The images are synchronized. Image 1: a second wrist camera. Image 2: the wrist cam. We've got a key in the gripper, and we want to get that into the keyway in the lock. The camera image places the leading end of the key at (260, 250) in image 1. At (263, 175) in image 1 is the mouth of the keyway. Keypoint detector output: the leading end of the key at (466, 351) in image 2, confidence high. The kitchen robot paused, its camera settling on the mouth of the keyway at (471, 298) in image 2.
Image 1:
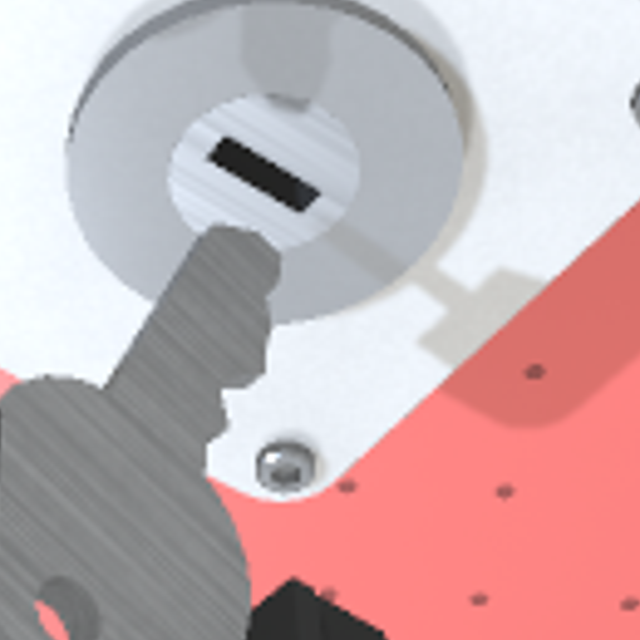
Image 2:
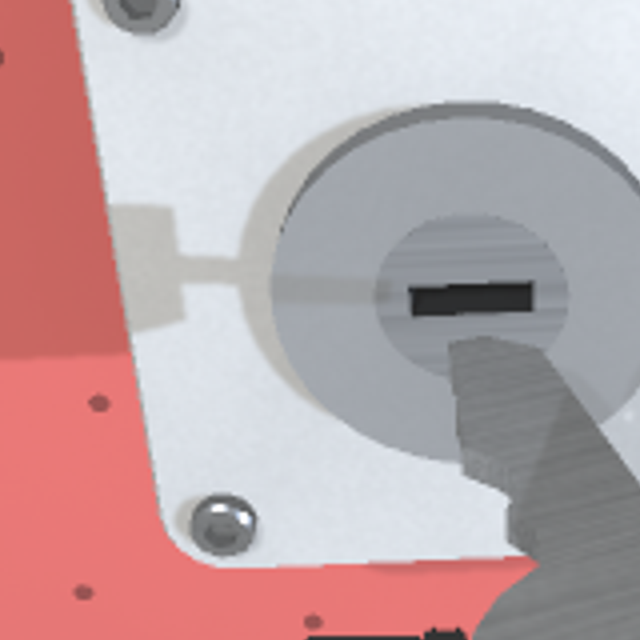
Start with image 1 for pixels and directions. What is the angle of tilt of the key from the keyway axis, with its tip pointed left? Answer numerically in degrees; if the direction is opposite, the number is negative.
-20
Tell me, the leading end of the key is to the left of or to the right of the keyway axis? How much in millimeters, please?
0.9 mm left
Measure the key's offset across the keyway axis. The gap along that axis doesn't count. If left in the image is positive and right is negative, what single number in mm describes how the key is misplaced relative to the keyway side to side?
+0.9 mm
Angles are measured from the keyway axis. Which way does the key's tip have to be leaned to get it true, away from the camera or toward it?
Toward
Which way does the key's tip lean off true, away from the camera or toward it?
Away
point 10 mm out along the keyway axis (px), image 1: (275, 257)
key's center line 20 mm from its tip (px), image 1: (171, 412)
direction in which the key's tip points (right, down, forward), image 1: [0.36, -0.42, 0.83]
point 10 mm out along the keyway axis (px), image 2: (466, 389)
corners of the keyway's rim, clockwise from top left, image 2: (408, 286), (533, 280), (534, 311), (411, 317)
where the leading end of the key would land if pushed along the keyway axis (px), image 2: (471, 283)
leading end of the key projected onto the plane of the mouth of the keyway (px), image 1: (252, 186)
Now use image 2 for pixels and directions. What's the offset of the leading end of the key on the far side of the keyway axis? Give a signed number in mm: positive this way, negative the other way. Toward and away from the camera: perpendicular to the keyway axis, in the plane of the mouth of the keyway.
-1.3
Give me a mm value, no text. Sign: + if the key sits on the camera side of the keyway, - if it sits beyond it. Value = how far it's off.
1.3
